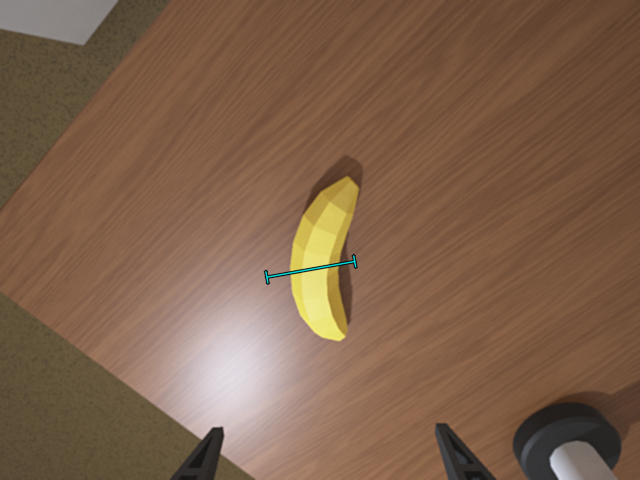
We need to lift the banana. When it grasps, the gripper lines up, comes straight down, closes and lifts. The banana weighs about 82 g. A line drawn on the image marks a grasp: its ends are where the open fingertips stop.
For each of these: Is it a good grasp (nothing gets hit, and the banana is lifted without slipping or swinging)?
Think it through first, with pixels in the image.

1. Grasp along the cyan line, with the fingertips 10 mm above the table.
Open fingertips: [266, 277] and [354, 261]
Way in: clear.
The fingers overlap it by 22 mm from their tips.
Width at the pads: 37 mm
Once gripped, the pads press on it about 15° from head-on.
Weight: about 82 g
Center of mass: [321, 267], 2 mm horizontally from the middle of where it's gripped
The pads can hold that.
Answer: Yes
